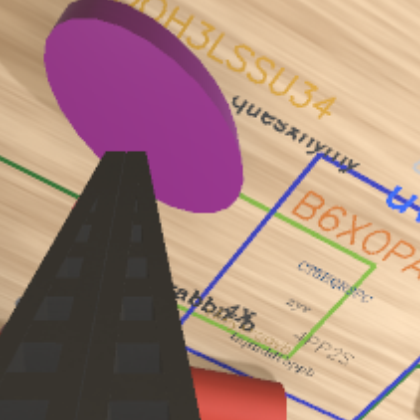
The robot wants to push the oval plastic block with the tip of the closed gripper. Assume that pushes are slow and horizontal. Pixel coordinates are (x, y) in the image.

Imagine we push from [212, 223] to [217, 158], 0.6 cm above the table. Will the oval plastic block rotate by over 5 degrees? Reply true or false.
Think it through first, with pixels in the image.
In the image, it goes mostly up.
The center of mass is at [149, 106]. Projected to the push's height, it's at [150, 97].
The push's line passes right of the center of mass.
Pushing up, right of the center of mass, turns it counterclockwise.
Answer: true
